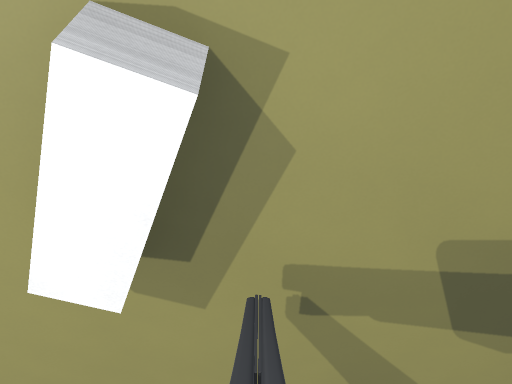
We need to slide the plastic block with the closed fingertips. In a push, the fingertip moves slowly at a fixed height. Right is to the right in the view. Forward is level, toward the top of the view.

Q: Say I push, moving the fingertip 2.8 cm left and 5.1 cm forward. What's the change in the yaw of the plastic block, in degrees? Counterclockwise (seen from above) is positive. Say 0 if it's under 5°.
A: 18

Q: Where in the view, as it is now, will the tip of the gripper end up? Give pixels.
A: [135, 178]
